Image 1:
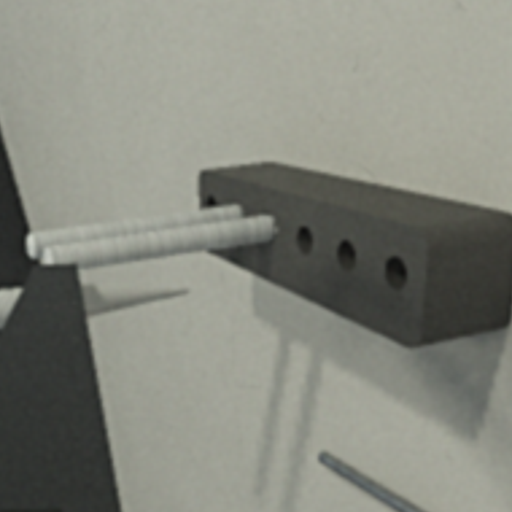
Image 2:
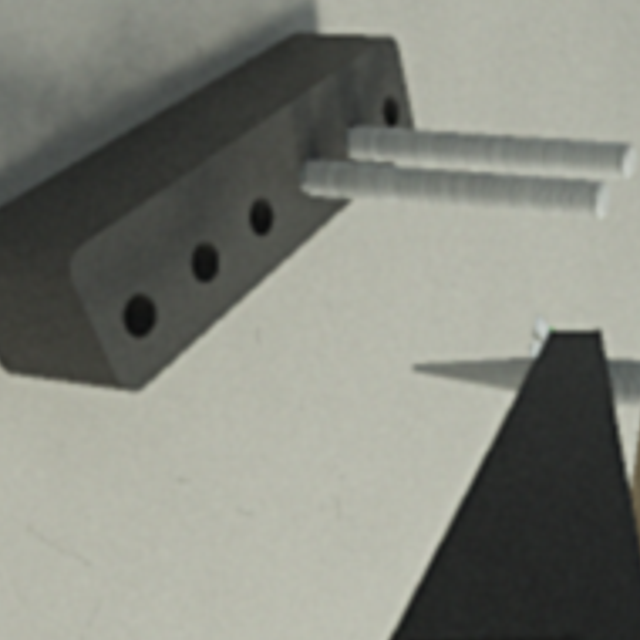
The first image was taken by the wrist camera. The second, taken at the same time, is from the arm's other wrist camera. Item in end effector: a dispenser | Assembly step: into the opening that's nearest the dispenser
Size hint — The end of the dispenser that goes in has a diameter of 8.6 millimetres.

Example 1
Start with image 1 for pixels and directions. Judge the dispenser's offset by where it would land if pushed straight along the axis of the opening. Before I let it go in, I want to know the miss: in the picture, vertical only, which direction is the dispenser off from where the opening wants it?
Up
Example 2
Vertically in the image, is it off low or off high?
High
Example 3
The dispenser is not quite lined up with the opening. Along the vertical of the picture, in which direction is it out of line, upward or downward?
Upward
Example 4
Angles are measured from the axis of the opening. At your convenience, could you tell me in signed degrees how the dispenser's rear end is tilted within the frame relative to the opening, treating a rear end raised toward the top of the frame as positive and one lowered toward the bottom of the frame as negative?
+4°
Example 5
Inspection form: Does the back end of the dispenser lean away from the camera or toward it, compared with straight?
The back end leans 6° away from the camera.
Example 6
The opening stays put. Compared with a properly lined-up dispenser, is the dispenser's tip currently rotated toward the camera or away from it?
The tip is rotated 6° toward the camera.
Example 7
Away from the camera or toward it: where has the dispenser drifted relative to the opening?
Toward it
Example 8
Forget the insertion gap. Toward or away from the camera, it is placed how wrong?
Too much toward the camera
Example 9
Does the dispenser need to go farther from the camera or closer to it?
Farther from the camera, by 1 mm.
